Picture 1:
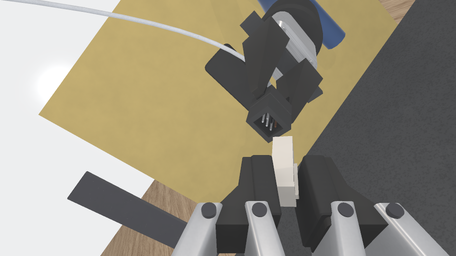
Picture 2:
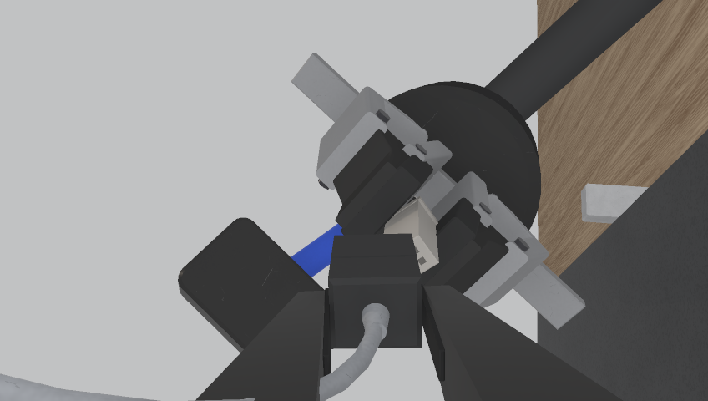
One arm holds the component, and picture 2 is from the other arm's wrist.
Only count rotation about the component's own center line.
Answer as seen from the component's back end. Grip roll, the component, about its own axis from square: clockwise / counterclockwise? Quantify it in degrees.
counterclockwise, 14°
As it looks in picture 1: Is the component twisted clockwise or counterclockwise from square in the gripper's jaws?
counterclockwise
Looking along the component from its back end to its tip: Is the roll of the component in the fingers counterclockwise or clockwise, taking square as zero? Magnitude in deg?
counterclockwise, 14°
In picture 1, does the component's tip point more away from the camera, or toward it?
away
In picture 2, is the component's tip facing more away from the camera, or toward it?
toward
